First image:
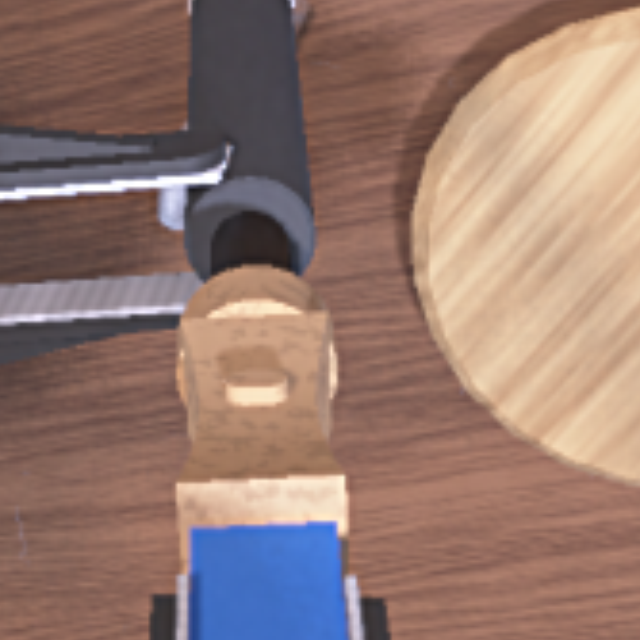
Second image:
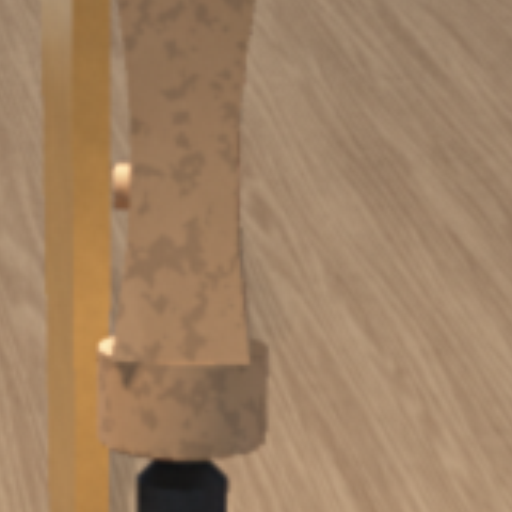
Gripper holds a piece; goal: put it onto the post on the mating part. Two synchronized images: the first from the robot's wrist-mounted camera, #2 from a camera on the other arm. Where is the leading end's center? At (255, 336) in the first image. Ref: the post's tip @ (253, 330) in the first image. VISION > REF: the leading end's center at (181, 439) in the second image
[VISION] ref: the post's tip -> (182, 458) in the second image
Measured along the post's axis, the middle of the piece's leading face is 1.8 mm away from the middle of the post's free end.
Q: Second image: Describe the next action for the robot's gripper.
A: It's lined up and straight, so push it straight on.
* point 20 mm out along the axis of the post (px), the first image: (256, 415)
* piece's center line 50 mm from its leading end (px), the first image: (265, 583)
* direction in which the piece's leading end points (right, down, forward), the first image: [0.02, -0.41, 0.91]
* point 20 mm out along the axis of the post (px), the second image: (185, 249)
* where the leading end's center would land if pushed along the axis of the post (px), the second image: (181, 457)
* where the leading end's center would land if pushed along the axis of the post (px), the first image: (255, 329)
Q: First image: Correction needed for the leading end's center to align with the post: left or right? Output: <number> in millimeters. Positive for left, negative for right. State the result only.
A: 0.2
